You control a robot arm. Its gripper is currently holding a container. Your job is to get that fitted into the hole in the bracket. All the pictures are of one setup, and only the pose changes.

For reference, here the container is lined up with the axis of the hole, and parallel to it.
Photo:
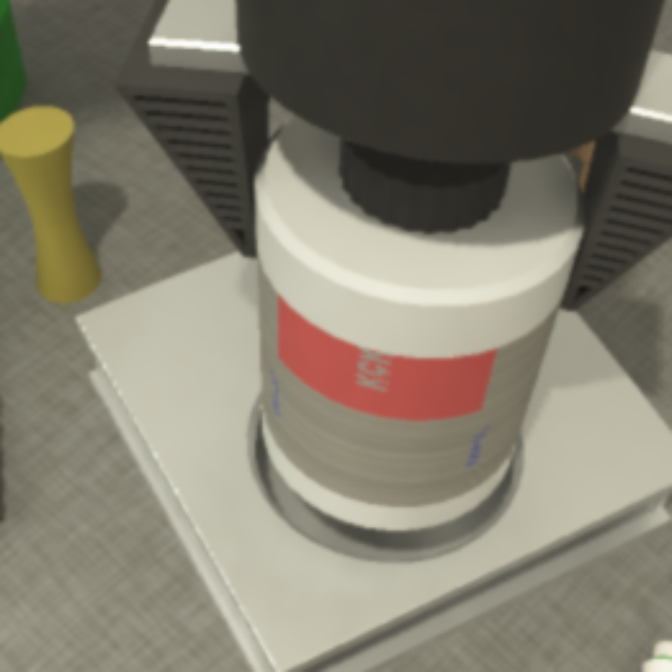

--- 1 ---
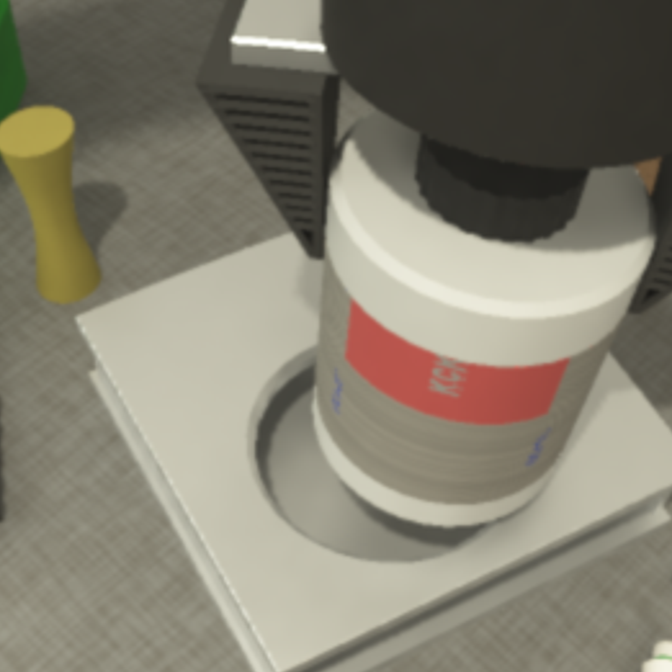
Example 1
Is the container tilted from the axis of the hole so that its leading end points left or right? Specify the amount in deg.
Left, 1°

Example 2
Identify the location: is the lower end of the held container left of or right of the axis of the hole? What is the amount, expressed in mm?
Right, 12.3 mm

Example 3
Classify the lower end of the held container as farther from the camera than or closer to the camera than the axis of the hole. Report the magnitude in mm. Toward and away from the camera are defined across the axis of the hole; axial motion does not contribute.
Farther, 4.2 mm

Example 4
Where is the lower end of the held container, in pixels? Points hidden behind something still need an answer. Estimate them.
(438, 418)

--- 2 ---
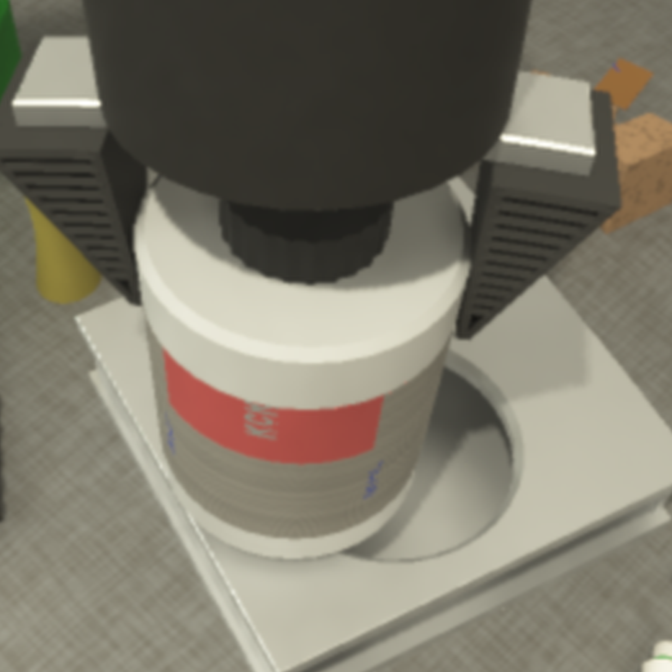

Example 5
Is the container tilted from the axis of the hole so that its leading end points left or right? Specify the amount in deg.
Left, 2°

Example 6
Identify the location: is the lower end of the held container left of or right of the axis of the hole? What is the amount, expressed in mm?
Left, 24.8 mm

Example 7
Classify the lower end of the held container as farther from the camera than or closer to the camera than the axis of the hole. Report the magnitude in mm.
Closer, 7.3 mm

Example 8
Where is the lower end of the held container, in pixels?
(289, 448)

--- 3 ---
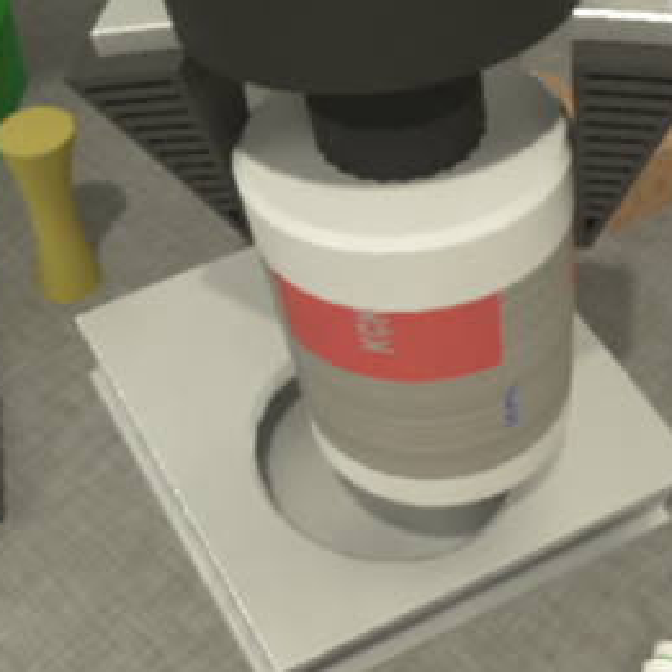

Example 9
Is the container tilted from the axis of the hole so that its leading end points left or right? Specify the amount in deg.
Right, 11°

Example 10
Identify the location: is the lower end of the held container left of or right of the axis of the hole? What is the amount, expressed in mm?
Right, 11.7 mm

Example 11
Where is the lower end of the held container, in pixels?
(439, 400)

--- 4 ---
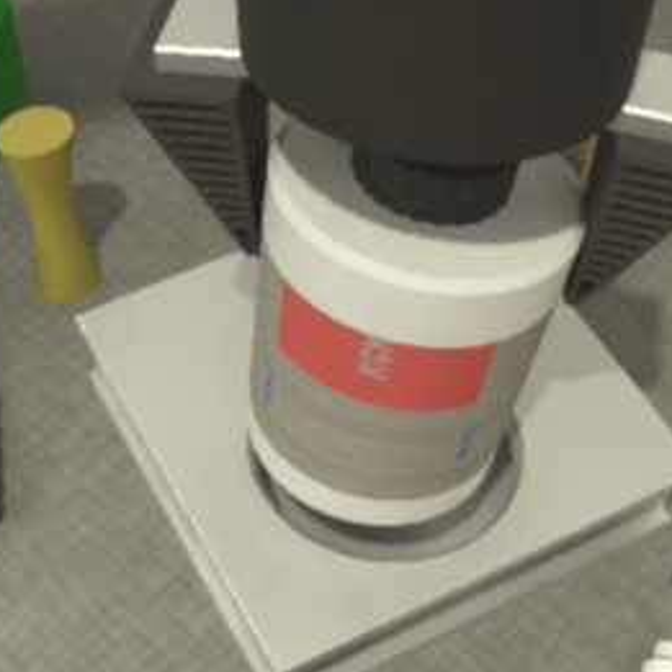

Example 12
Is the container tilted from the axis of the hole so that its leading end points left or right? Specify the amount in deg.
Left, 4°

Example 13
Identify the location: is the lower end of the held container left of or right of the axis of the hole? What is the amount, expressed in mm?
Left, 4.4 mm

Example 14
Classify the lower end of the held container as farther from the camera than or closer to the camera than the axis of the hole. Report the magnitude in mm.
Farther, 1.8 mm

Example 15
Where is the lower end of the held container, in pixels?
(371, 423)

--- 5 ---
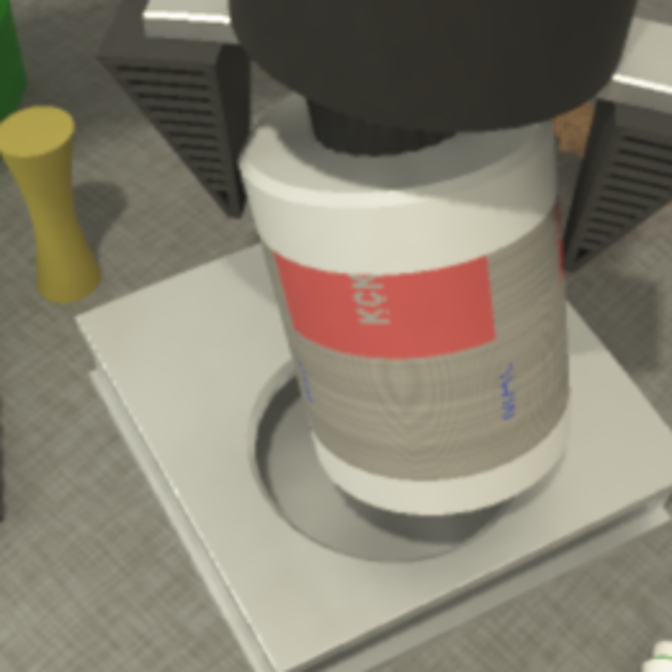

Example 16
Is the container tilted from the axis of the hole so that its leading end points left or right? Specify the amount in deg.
Right, 15°

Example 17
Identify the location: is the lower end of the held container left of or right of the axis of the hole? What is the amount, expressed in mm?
Right, 13.7 mm

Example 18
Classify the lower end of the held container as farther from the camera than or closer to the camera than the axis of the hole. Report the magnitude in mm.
Closer, 1.1 mm

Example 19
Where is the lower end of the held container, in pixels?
(442, 427)

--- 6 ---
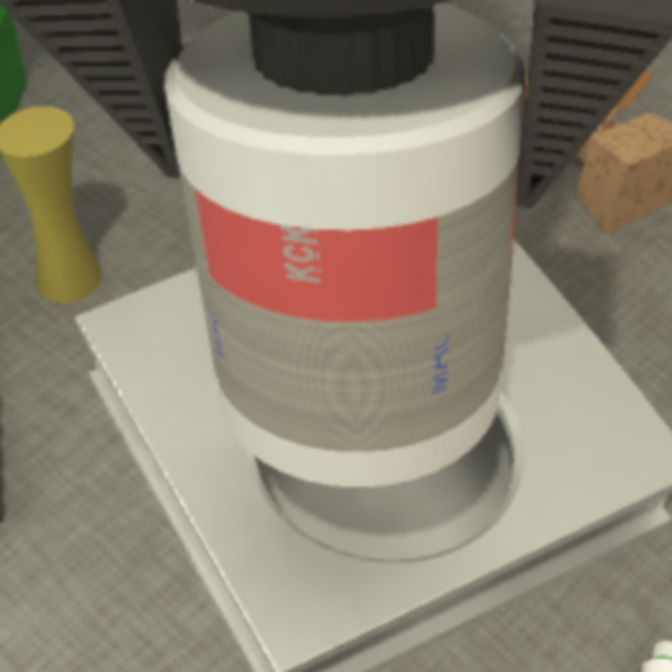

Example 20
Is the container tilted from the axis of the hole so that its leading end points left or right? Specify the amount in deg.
Right, 6°

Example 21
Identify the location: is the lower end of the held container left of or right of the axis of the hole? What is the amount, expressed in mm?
Left, 8.1 mm

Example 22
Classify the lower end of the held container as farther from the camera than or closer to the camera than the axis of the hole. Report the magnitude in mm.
Closer, 9.4 mm

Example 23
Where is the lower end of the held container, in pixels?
(359, 387)

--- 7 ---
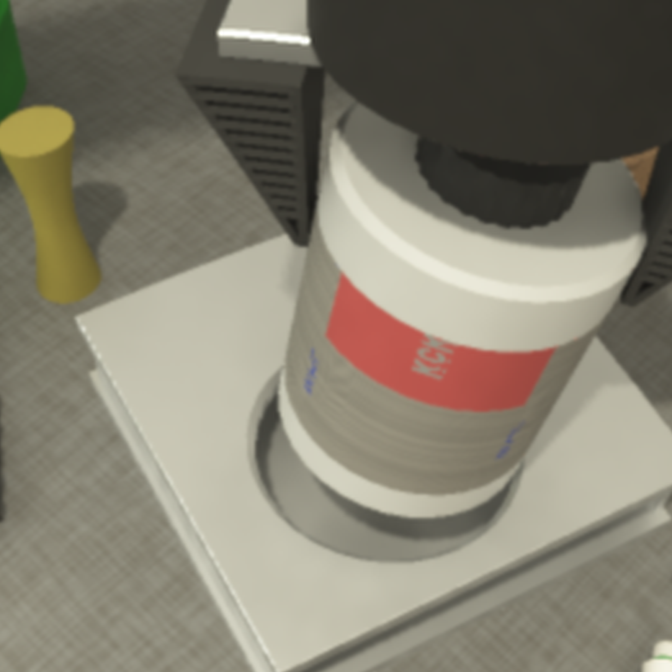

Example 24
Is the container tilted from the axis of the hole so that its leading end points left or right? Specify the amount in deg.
Left, 7°

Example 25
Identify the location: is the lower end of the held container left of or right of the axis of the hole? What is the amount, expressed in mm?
Right, 3.2 mm

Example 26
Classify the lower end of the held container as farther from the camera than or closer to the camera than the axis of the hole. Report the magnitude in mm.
Farther, 3.4 mm

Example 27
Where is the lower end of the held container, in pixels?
(403, 411)
